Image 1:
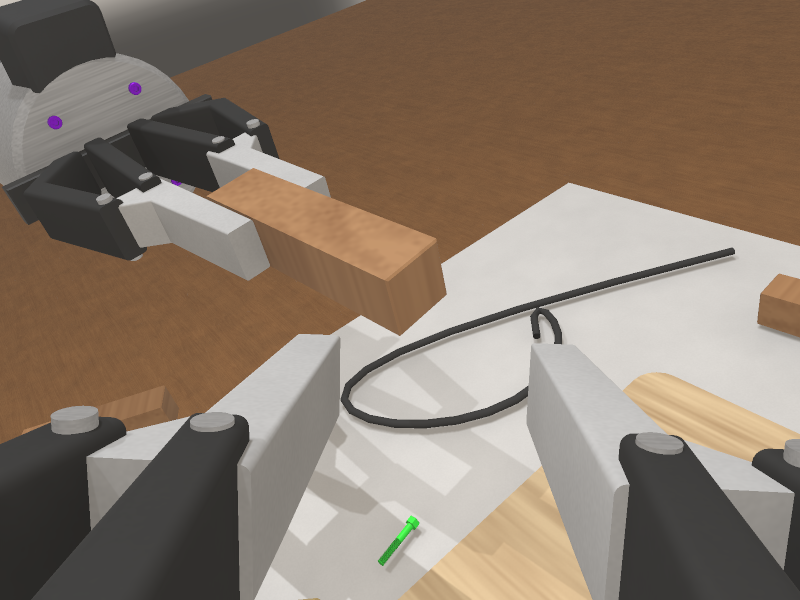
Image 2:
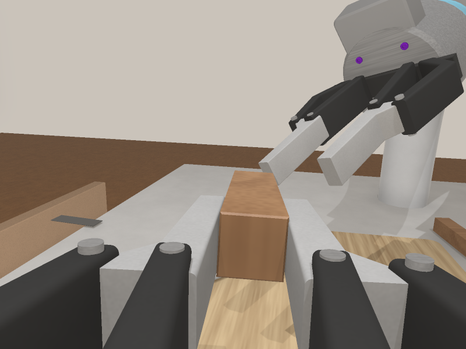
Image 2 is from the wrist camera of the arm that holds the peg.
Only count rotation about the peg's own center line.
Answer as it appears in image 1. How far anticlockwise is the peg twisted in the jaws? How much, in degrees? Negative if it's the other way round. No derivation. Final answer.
+2
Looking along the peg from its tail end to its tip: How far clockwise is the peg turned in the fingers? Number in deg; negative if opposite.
+2
